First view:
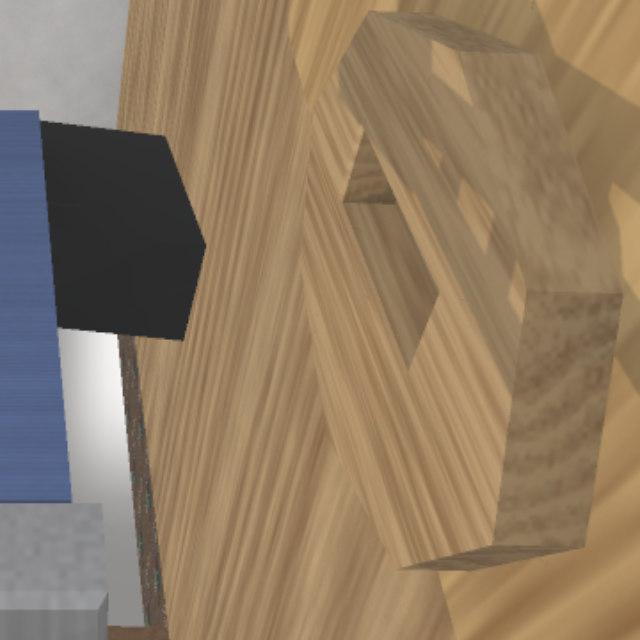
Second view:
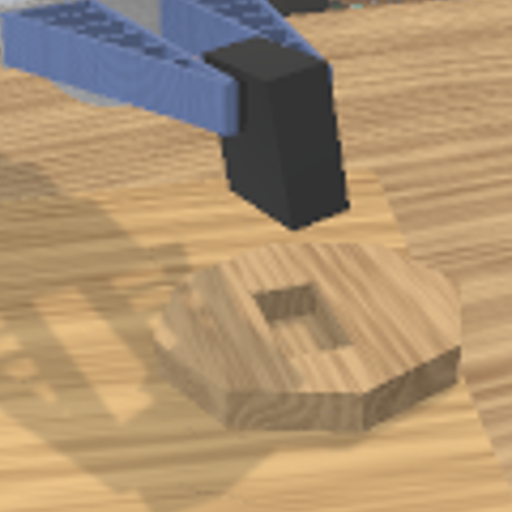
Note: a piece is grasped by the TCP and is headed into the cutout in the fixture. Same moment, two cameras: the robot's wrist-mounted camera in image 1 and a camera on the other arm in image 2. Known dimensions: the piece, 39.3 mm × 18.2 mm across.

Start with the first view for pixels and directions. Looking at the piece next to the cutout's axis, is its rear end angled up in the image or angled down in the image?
up
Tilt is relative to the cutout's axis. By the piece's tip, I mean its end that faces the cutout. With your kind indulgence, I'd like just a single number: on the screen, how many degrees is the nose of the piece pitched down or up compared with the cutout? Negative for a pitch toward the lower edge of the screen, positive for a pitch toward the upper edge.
-4.4°
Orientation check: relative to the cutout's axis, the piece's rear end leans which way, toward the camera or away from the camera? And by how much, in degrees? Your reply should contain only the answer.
4.5° toward
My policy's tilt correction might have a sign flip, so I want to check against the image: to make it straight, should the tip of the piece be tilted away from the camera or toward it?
The tip should be tilted toward the camera.
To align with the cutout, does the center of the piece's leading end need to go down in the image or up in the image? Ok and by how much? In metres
0.0009 m down
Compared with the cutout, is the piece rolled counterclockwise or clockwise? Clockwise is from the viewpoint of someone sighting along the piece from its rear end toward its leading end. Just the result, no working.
counterclockwise
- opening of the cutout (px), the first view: (380, 241)
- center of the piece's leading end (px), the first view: (173, 228)
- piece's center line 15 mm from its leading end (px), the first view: (92, 219)
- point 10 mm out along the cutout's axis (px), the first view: (327, 239)
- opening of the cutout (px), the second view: (300, 316)
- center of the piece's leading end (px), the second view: (287, 199)
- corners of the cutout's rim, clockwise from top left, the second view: (252, 291), (313, 281), (353, 344), (286, 356)
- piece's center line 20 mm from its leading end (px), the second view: (276, 135)
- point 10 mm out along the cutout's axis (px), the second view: (299, 287)
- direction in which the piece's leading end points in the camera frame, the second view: [0.13, 0.81, 0.57]
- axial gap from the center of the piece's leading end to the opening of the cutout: 0.0389 m
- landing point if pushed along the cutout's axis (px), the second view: (293, 316)
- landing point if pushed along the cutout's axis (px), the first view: (384, 236)
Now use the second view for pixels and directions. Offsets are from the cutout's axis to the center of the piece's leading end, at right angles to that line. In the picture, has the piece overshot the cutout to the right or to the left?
It has overshot to the left.
